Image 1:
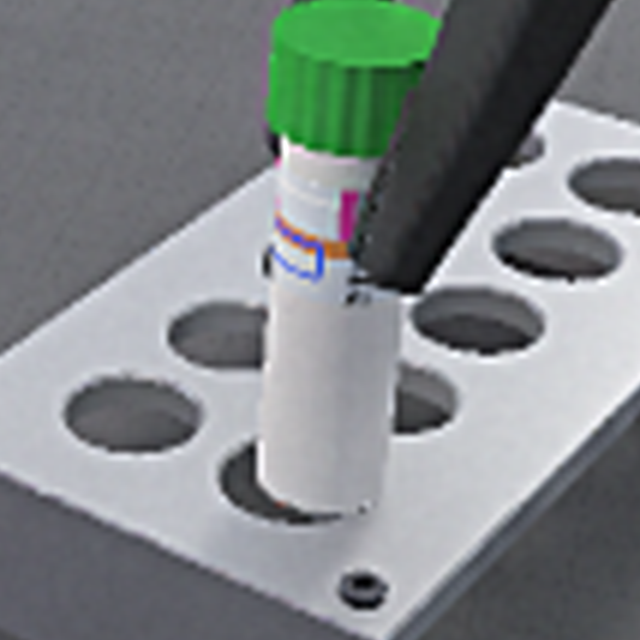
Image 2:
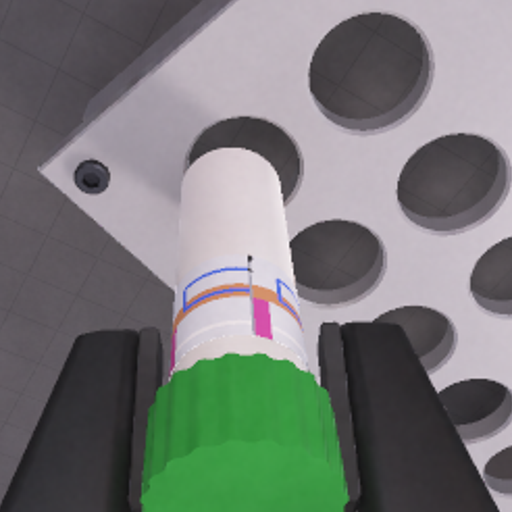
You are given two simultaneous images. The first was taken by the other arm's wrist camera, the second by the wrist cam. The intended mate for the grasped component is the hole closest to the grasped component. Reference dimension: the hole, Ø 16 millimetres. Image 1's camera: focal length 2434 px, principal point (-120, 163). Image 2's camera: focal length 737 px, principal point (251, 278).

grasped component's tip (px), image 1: (320, 482)
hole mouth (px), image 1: (292, 478)
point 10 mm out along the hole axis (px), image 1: (296, 401)
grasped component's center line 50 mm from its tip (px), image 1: (357, 65)
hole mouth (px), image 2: (244, 171)
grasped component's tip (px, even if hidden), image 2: (230, 188)
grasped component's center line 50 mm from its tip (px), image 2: (243, 472)
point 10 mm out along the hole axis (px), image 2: (245, 206)
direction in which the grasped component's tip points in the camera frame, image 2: [-0.04, -0.60, 0.80]
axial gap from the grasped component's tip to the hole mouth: 0.3 mm
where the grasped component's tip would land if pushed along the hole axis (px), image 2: (230, 187)
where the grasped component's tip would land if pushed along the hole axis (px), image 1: (320, 485)
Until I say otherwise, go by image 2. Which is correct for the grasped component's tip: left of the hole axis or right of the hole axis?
left
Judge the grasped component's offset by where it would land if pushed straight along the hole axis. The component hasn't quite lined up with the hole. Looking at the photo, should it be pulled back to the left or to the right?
It should be pulled back to the right.
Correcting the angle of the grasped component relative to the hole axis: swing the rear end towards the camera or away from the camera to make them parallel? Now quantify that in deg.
towards, 1°
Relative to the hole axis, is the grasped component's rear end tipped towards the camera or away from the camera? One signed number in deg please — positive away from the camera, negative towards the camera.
1
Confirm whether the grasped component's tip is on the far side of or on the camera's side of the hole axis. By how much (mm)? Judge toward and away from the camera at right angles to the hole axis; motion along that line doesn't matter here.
far side, 2.6 mm
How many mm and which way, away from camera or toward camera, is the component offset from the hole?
2.6 mm away from the camera.
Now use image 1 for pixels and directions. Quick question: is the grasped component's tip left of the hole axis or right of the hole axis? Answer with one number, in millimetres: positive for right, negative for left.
3.1
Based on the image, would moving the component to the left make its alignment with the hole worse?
No
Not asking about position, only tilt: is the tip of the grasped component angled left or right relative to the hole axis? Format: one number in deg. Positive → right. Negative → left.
-1
